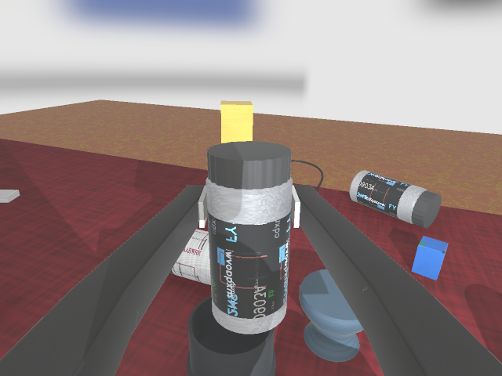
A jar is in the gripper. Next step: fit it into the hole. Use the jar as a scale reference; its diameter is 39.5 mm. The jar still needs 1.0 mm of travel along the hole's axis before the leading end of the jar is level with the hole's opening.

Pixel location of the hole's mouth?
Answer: (231, 320)

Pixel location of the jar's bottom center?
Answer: (249, 308)

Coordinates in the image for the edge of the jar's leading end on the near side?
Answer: (249, 334)

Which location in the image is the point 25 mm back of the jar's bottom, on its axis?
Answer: (249, 269)

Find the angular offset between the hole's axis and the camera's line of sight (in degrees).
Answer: 45.3°

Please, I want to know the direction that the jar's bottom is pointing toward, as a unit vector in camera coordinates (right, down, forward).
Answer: [0.00, 0.94, 0.34]

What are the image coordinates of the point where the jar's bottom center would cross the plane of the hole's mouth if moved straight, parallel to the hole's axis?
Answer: (249, 310)

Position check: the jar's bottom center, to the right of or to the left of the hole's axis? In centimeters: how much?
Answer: right, 0.91 cm

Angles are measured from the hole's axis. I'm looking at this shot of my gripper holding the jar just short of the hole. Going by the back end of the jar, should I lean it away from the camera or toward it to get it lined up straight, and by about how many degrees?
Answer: Toward the camera, 2.4°

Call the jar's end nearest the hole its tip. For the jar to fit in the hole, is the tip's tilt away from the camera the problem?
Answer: No

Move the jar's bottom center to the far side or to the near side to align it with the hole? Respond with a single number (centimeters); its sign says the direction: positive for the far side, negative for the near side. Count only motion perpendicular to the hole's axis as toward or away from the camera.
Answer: -0.70

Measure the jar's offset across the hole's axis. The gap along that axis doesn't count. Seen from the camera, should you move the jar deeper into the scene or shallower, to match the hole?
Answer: Shallower

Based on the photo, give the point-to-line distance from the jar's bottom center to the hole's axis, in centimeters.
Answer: 1.15 cm
